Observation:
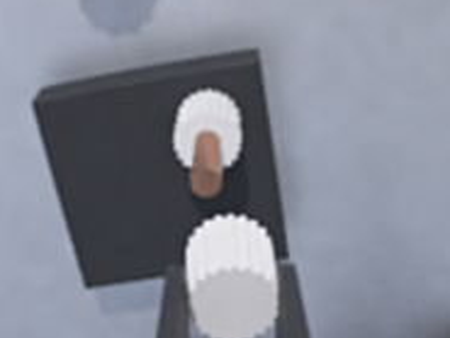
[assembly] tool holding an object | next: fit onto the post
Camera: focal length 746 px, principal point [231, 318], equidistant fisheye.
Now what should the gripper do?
Swing the object's rear end 2.6 degrees toward the camera, pivoting on its leading end. Shift the object 5 mm left and 5 mm toward the camera. Then slide it straight on.
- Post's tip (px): [205, 182]
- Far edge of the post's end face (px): [205, 196]
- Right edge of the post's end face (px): [221, 182]
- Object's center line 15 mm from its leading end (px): [232, 300]
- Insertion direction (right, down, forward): [-0.01, -0.56, 0.83]
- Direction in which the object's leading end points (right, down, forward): [-0.04, -0.59, 0.80]
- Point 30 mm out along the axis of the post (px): [202, 255]
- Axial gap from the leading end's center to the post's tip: 20 mm
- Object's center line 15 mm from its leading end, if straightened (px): [230, 296]
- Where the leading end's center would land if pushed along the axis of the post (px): [228, 204]
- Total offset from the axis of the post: 7 mm
